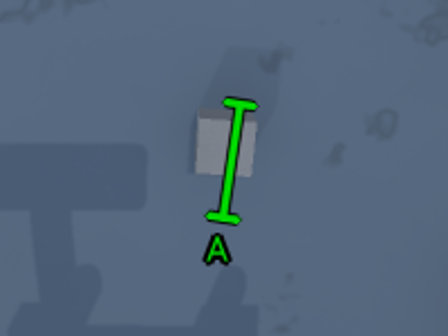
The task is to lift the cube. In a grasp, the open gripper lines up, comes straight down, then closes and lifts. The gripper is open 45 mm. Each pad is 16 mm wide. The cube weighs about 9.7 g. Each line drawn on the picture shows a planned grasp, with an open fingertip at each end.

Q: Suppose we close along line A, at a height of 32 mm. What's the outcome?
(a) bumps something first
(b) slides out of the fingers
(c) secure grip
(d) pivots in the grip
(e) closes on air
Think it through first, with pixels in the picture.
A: Open fingertips: [222, 217] and [240, 104]
Way in: clear.
Between the pads: nothing. They close 10 mm short of it.
Answer: e
